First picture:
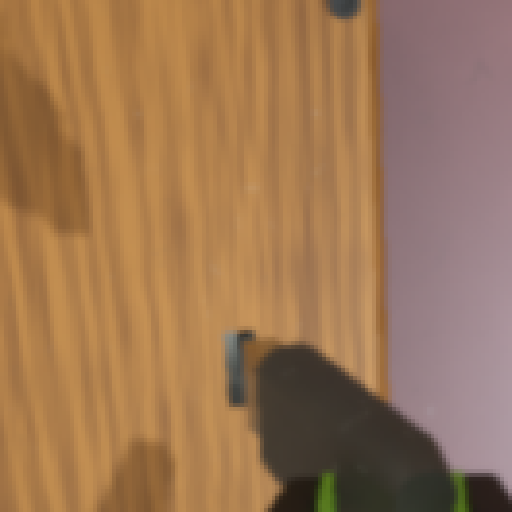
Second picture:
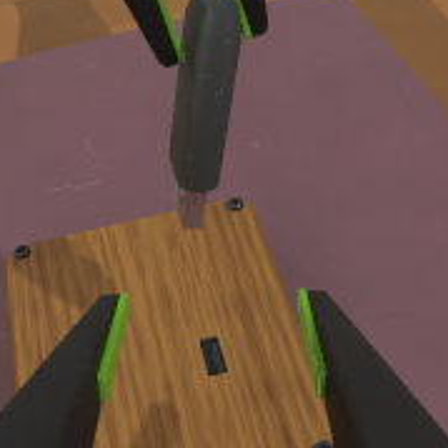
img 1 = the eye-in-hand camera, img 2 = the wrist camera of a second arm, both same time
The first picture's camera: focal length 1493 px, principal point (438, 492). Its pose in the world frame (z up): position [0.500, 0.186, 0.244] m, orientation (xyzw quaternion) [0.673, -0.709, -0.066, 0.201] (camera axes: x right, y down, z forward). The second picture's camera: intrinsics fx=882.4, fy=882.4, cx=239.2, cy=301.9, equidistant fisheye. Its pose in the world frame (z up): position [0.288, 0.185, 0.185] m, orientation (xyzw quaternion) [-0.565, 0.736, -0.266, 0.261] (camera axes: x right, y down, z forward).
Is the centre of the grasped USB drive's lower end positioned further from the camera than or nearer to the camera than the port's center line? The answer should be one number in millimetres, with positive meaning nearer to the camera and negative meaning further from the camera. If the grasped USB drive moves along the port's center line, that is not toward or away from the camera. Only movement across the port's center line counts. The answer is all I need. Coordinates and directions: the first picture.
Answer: 9.5
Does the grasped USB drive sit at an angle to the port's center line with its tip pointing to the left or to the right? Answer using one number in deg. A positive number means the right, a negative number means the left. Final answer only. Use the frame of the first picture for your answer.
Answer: -12.6
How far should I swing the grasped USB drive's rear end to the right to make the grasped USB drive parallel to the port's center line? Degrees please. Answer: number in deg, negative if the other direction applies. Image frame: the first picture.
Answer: -12.6
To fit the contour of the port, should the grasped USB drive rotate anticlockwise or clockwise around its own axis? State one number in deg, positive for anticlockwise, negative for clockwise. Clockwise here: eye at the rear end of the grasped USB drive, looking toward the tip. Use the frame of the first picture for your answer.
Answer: 0.0
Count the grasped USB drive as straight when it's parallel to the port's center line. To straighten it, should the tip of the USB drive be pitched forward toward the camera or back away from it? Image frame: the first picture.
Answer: The tip should be pitched back away from the camera.
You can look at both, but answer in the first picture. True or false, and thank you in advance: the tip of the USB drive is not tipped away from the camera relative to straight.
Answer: True
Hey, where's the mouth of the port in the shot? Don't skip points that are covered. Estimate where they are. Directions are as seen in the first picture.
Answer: (241, 369)
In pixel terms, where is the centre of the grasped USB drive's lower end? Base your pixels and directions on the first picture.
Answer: (261, 383)
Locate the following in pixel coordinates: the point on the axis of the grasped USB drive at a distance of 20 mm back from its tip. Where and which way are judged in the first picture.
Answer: (313, 430)
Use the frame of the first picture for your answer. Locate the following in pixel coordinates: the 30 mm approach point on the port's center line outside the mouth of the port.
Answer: (258, 431)
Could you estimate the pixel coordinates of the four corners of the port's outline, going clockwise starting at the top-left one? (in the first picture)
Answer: (223, 331), (255, 329), (259, 405), (228, 407)
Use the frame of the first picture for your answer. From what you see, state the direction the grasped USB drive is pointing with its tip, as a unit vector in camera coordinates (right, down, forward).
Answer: [-0.41, -0.34, 0.85]
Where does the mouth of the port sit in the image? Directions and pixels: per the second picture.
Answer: (213, 355)
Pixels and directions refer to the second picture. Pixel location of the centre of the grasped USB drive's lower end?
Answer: (187, 212)
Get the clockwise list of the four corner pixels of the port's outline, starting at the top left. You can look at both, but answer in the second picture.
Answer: (198, 340), (217, 335), (228, 372), (208, 376)
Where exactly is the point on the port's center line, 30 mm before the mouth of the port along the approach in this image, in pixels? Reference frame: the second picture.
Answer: (199, 269)
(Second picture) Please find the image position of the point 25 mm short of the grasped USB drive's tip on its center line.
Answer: (199, 119)
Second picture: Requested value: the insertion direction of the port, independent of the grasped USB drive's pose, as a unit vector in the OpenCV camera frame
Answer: [0.08, 0.69, 0.72]
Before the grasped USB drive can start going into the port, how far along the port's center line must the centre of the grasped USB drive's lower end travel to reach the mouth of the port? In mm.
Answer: 38.9 mm
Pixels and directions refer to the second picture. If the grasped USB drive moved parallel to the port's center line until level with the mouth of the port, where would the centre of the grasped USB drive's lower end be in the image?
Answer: (206, 327)
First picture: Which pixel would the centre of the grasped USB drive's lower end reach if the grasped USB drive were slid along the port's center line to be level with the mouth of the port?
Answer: (239, 308)
